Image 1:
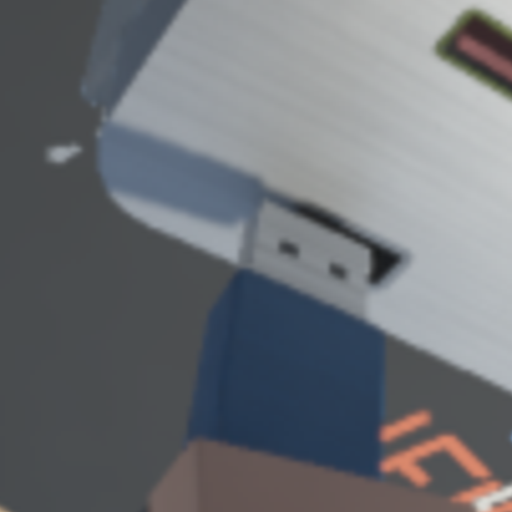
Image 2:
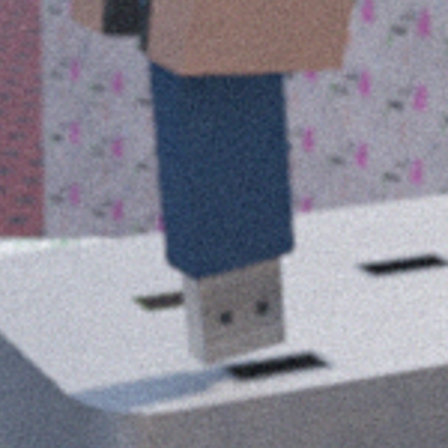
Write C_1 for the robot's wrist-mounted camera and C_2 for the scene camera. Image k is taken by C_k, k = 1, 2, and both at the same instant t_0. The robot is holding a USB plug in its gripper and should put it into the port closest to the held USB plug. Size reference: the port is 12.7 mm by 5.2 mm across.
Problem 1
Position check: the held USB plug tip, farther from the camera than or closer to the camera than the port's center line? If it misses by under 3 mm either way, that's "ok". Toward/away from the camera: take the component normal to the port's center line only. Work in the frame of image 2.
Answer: ok

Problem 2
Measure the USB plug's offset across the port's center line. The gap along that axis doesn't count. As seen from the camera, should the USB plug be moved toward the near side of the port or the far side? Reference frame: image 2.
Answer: far

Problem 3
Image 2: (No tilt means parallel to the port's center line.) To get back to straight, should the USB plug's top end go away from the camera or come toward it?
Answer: Away

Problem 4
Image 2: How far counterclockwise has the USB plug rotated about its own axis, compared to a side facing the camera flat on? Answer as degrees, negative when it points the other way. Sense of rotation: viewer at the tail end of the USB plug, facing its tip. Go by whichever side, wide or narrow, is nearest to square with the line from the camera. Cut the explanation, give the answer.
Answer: 29

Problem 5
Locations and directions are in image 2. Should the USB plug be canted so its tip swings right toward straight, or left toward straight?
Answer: Left

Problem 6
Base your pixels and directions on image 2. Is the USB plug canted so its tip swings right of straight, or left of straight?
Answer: Right

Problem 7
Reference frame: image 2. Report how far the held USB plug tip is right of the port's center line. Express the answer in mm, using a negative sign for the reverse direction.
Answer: -4.8

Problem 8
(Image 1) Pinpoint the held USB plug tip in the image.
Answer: (306, 238)

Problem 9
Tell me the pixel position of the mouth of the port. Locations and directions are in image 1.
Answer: (339, 247)

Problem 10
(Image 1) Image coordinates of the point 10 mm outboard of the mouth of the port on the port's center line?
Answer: (341, 317)

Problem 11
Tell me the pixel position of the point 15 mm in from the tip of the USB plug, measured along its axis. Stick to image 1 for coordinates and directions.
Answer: (295, 343)

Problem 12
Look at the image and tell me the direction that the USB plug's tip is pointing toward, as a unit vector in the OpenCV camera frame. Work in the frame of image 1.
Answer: [0.09, -0.79, 0.61]

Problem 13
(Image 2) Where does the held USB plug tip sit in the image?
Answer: (238, 349)

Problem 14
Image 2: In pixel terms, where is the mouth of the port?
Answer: (276, 366)

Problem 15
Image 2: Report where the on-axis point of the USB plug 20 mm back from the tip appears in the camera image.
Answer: (226, 198)

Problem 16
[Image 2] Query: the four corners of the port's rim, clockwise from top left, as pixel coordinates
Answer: (221, 367), (311, 352), (330, 366), (240, 381)

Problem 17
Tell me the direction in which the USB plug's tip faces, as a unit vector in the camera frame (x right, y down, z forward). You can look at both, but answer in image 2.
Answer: [0.06, 0.92, 0.38]

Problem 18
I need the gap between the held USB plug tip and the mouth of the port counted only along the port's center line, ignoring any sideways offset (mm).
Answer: 2.6

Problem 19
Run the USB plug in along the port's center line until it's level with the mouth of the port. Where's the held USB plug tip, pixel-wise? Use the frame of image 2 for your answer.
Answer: (237, 369)

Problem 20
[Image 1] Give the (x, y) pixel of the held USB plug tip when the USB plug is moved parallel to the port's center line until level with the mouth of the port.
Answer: (306, 220)

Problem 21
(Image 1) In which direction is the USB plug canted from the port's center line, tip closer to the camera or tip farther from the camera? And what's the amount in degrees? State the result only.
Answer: 4° farther

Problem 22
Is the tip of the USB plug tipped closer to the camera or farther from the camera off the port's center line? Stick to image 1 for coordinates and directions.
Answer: Farther

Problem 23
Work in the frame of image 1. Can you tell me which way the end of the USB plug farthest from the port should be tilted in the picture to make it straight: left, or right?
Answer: Right

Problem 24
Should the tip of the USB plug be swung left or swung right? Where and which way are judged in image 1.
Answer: It should be swung left.
